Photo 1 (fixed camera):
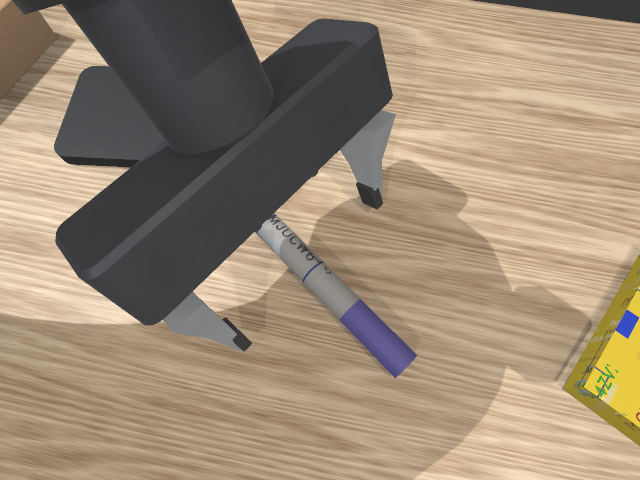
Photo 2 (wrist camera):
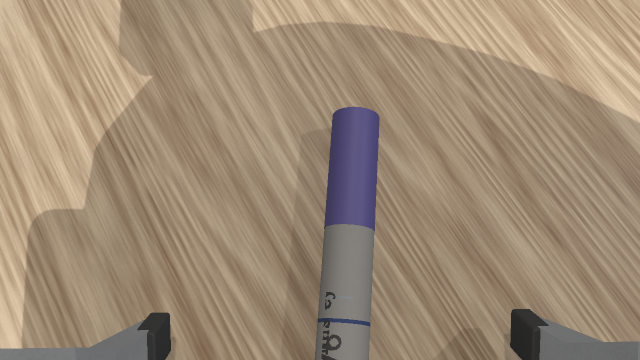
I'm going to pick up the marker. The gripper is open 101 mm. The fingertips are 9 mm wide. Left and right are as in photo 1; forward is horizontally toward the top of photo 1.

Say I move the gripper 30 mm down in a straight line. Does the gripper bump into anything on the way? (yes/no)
yes
